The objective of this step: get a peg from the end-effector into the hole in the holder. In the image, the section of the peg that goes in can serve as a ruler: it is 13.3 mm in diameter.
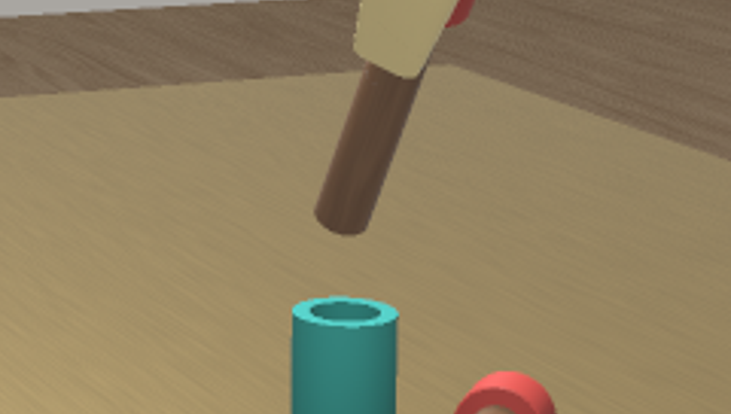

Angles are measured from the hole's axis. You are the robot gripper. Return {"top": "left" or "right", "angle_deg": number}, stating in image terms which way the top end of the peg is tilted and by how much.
{"top": "right", "angle_deg": 15}
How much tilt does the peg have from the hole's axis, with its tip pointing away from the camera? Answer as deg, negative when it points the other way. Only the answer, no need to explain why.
25
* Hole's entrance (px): [345, 311]
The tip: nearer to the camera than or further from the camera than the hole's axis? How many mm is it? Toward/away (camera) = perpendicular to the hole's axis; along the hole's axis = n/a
Hard to tell from this view: somewhere between 6 mm nearer and 6 mm further. I'd look again from closer, or from another side.
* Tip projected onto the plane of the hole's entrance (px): [339, 310]
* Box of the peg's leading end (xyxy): [314, 198, 368, 235]
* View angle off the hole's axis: 74°
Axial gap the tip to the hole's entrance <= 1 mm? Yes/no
No
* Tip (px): [341, 217]
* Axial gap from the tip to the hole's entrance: 23 mm
